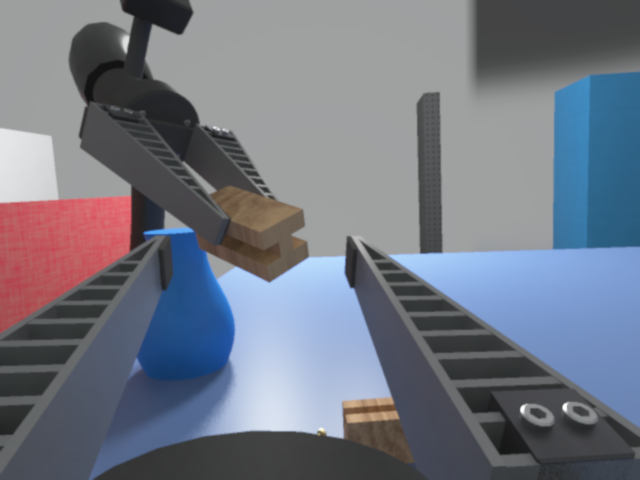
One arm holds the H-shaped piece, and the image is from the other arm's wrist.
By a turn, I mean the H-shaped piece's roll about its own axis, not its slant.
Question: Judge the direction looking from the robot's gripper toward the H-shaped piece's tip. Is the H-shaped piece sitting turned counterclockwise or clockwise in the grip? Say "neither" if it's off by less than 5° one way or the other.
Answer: Clockwise
